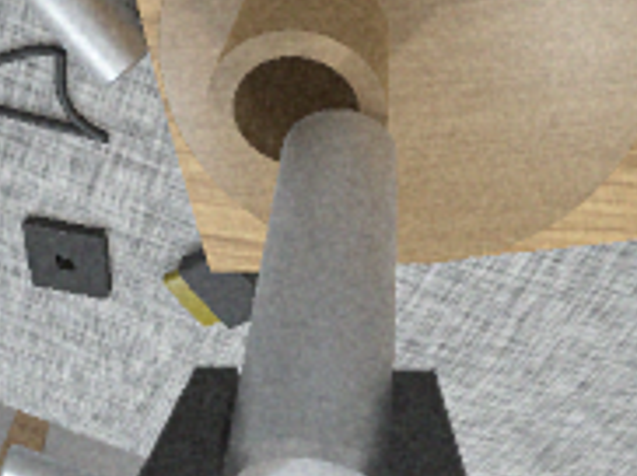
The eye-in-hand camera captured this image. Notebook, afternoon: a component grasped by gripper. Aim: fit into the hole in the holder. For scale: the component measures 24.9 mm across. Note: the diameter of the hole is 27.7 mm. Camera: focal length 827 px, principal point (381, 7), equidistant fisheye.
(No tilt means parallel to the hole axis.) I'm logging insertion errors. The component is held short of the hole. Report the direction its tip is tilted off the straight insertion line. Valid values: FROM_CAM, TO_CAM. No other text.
TO_CAM

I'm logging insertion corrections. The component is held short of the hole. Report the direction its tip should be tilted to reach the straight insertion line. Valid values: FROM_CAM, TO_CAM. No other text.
FROM_CAM

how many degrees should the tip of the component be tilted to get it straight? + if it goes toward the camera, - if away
-5°

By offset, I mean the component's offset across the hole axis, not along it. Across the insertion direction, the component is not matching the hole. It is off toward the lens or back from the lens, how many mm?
Back from the lens, 7 mm.

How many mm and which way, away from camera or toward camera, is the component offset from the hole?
7 mm away from the camera.

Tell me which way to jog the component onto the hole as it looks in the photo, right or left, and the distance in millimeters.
Left, 11 millimeters

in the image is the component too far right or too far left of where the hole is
too far right
